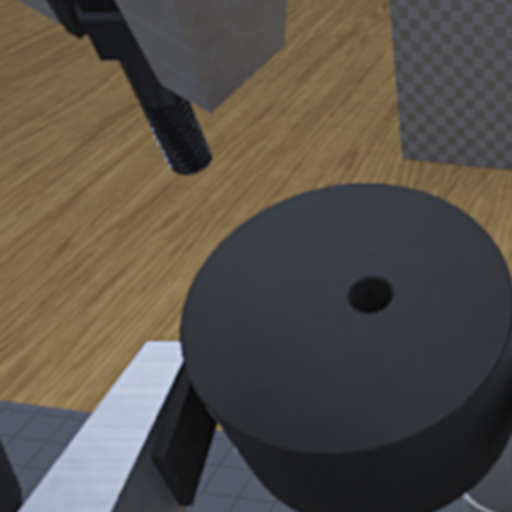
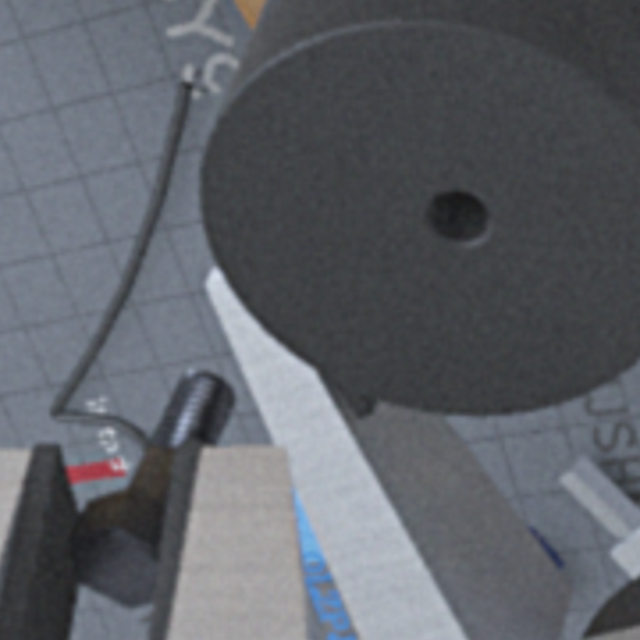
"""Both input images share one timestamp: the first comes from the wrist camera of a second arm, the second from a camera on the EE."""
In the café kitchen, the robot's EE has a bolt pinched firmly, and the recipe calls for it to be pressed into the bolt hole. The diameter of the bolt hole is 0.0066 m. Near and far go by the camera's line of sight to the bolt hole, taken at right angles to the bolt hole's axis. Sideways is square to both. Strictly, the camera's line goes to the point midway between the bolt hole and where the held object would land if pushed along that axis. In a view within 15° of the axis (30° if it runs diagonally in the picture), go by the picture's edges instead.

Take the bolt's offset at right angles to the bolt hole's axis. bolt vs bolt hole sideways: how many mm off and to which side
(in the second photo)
18.6 mm, left
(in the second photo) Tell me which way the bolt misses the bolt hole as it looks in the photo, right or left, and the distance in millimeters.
Left, 18.6 millimeters
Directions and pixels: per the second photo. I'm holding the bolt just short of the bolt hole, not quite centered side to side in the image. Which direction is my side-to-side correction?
Rightward.
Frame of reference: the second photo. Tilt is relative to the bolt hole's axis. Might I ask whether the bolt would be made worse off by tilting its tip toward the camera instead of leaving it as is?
No
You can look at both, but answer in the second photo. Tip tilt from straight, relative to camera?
2° away from the camera.
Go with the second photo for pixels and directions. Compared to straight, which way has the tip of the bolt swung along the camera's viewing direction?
Away from the camera
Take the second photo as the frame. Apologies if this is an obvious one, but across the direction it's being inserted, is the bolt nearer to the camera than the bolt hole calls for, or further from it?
further
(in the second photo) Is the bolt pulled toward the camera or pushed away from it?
pushed
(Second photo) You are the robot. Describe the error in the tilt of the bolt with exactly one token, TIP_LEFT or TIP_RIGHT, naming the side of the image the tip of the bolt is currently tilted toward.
TIP_RIGHT
